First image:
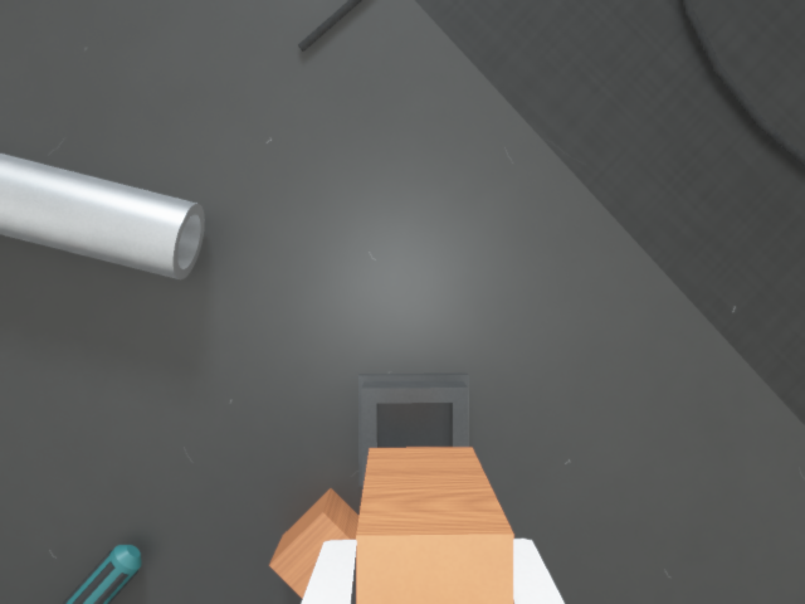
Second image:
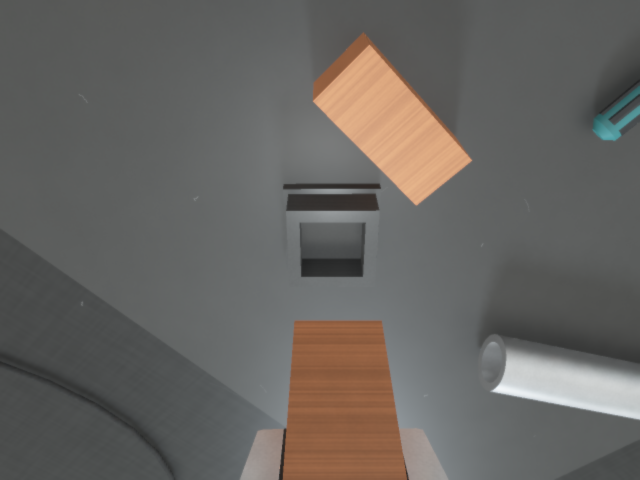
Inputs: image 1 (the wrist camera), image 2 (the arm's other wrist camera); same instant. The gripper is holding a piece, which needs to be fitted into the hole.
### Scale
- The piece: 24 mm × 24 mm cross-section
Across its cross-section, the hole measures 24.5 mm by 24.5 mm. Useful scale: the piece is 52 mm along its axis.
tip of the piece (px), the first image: [421, 498]
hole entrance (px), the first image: [415, 440]
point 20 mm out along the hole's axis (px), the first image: [416, 457]
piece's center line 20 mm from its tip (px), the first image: [425, 531]
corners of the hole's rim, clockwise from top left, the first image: [376, 403], [452, 402], [453, 478], [377, 478]
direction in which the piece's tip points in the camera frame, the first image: [-0.01, -0.03, 1.00]
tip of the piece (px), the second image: [337, 353]
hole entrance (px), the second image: [332, 250]
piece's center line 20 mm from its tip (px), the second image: [339, 408]
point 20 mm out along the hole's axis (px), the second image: [333, 280]
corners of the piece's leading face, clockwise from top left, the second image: [294, 320], [381, 320], [377, 383], [296, 383]
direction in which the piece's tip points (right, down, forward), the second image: [0.00, -0.51, 0.86]
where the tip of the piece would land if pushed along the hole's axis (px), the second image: [332, 250]
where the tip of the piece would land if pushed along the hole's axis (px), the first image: [414, 440]
